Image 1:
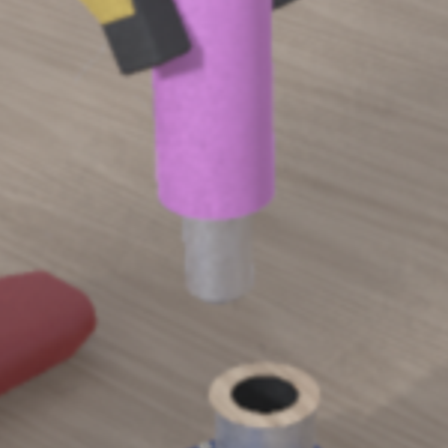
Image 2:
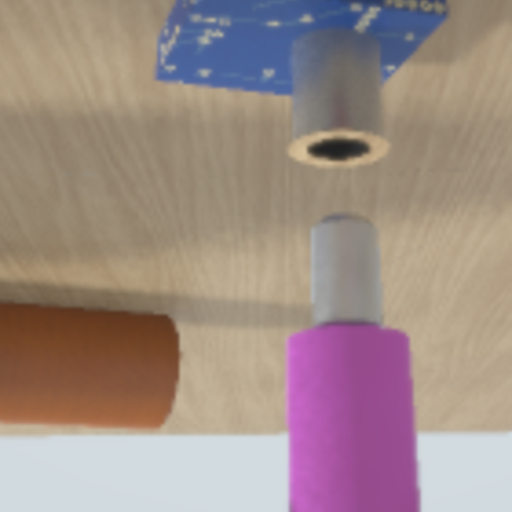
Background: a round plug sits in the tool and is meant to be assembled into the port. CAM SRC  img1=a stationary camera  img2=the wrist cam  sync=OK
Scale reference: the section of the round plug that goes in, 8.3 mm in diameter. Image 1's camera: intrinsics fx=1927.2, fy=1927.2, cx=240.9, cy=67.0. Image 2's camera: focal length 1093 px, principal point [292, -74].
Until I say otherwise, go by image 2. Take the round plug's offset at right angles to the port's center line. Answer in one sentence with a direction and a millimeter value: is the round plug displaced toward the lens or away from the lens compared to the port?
It is displaced 7.2 mm toward the lens.
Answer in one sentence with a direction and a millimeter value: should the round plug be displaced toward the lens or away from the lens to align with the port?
It should be displaced 7.2 mm away from the lens.
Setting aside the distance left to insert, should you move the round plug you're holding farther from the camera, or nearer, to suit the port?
Farther
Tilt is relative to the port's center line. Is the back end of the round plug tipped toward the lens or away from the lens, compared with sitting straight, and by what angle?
Toward the lens, 2°
